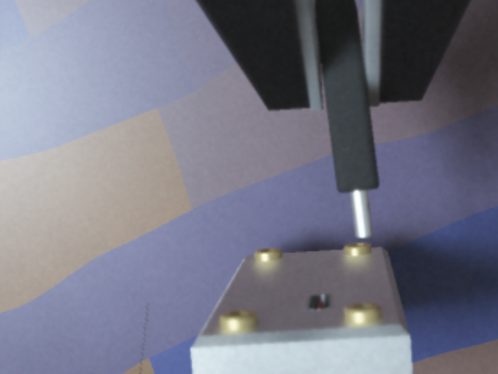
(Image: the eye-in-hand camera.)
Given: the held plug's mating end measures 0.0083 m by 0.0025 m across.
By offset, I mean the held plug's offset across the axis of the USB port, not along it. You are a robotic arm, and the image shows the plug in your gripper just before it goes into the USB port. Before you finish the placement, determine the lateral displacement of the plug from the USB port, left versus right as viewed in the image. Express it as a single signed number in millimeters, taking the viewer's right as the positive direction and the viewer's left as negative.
+6.9 mm
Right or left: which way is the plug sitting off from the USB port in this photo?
right
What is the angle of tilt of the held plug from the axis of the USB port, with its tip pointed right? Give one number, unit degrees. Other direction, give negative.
4
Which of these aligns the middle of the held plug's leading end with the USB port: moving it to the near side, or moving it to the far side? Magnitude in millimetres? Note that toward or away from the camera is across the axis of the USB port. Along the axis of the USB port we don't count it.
near side, 4.7 mm
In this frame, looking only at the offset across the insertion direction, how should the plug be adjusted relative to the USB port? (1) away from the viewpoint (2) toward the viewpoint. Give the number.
2
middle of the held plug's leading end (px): x=364, y=233
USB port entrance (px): x=319, y=301
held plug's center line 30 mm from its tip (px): x=337, y=26
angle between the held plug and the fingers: 65°
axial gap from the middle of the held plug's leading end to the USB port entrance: 8.4 mm
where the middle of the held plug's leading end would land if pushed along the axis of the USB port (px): x=367, y=291
